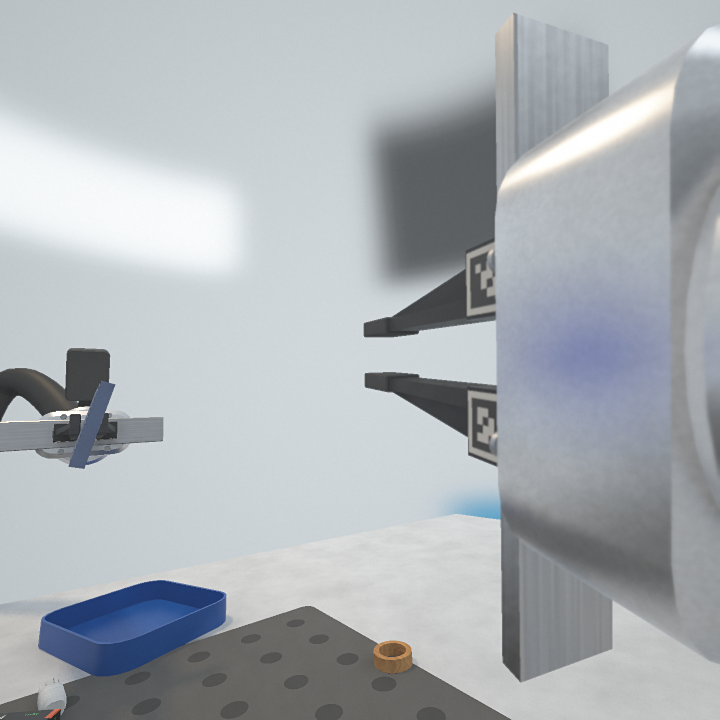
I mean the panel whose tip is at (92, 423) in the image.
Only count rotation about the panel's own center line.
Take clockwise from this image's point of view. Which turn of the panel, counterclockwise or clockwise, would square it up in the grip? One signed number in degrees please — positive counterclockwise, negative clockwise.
15.1
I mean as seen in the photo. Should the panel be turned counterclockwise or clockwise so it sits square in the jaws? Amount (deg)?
counterclockwise, 15.1 deg
